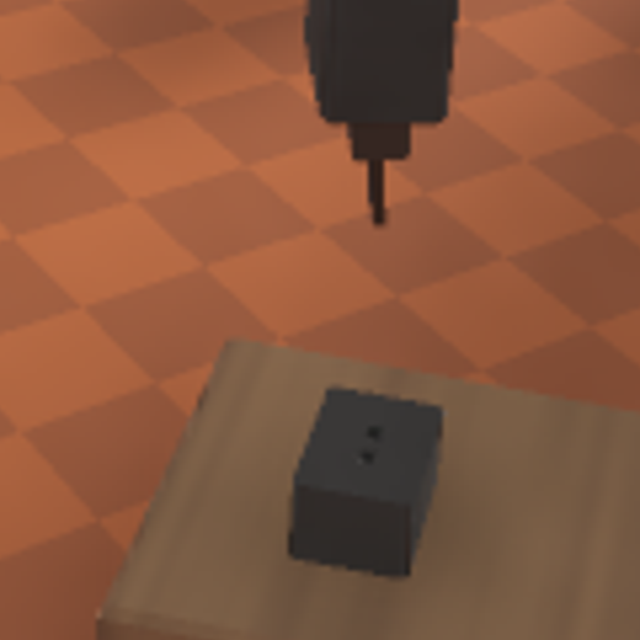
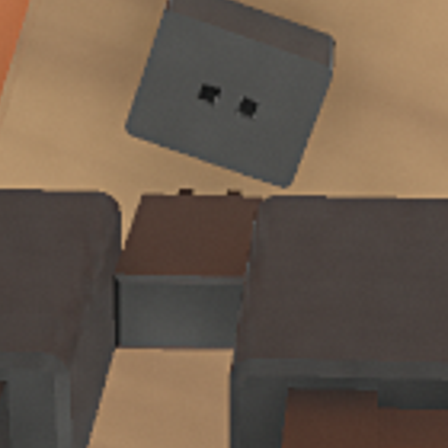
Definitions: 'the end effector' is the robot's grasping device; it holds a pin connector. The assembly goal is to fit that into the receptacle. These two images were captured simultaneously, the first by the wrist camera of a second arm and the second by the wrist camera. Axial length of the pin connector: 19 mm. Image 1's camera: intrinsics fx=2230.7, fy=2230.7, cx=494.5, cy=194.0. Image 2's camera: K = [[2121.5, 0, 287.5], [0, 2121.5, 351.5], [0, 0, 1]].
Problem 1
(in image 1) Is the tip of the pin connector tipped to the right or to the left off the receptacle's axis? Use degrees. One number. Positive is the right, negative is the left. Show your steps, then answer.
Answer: Tip at (376, 211)
10 mm back along its center line: (375, 75)
If it were straight, that would be at (388, 75)
The difference has a component of 13.1 px to the left
At about 16.39 px/mm, that's 13.1 / 16.39 = 0.8 mm
Its rear end leans asin(0.8 / 10) = 5° that way, so its tip points to the right
Answer: 5
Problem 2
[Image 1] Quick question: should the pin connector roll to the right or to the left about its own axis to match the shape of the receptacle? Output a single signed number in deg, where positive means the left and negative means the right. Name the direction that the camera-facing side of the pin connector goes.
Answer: 19
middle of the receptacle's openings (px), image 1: (370, 444)
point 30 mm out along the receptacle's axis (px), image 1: (406, 60)
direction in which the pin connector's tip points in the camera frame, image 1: [-0.02, 0.84, 0.54]
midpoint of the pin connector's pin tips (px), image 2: (210, 196)
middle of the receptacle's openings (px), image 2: (228, 101)
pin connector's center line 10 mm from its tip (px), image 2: (196, 254)
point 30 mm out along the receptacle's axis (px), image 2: (185, 297)
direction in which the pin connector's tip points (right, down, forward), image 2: [0.04, -0.35, 0.94]
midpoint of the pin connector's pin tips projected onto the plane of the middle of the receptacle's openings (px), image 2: (234, 86)
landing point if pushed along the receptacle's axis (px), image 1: (356, 440)
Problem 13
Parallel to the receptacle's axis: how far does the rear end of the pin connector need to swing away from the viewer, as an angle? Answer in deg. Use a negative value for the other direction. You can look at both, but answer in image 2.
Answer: 5
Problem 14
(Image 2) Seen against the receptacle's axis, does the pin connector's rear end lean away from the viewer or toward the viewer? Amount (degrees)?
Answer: toward, 5°
